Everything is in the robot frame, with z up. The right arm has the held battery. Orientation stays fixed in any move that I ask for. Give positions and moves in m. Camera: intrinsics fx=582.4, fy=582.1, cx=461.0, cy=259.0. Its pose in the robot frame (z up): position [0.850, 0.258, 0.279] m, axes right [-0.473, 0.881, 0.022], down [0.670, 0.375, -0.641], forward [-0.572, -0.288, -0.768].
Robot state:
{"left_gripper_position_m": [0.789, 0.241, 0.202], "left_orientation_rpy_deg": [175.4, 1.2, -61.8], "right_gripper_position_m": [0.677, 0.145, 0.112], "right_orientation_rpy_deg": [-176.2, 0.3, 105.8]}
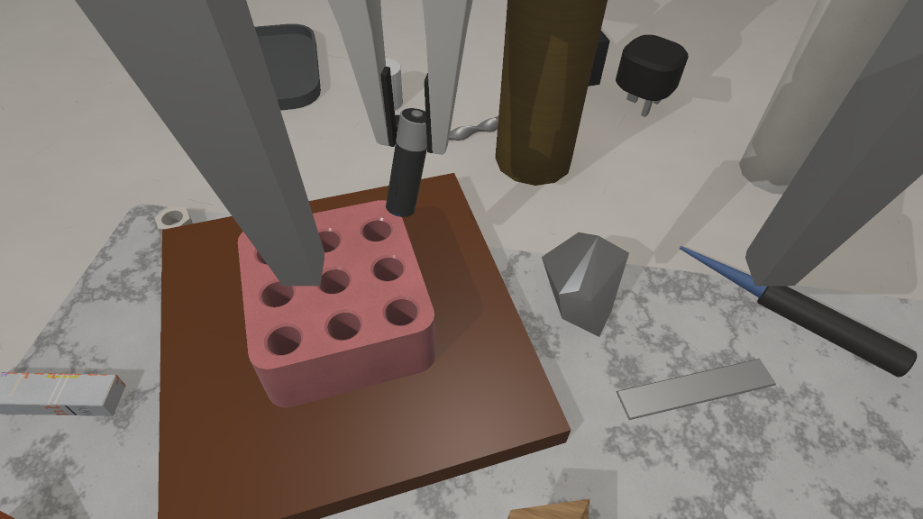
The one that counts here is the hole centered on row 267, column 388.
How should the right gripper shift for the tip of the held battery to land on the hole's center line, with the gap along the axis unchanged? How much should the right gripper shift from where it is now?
[0.018, 0.003, 0.000]
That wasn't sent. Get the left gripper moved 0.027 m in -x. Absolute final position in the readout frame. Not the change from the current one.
[0.762, 0.241, 0.202]
